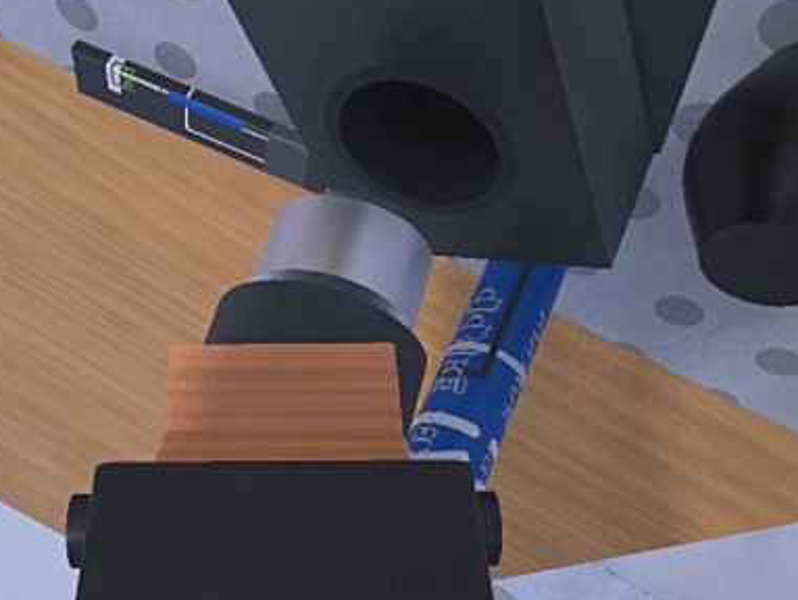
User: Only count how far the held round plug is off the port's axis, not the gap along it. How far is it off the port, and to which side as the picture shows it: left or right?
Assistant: 2 mm to the left
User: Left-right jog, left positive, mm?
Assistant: -2 mm
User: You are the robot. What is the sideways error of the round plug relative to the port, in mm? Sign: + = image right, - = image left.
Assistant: -2 mm
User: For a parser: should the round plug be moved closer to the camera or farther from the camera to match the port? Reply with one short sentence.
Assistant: It should be moved closer to the camera.
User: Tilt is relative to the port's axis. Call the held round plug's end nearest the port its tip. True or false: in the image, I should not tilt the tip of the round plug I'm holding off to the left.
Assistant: True
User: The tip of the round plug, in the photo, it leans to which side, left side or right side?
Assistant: left
